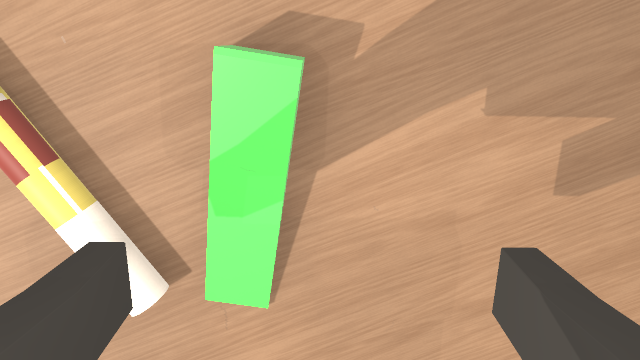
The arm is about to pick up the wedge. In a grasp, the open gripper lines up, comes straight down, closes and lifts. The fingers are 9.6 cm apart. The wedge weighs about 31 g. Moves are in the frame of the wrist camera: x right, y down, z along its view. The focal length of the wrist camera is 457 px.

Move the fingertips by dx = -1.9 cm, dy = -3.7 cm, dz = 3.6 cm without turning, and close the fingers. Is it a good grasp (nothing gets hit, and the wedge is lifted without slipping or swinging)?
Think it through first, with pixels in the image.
Open fingertips: (117, 144) and (400, 149)
Their height above the table: 0.4 cm
Way in: clear.
The fingers overlap it by 1.8 cm from their tips.
Width at the pads: 2.6 cm
Once gripped, the pads press on it head-on.
Weight: about 31 g
Center of mass: (252, 158), 0.3 cm horizontally from the middle of where it's gripped
The pads can hold that.
Answer: Yes.
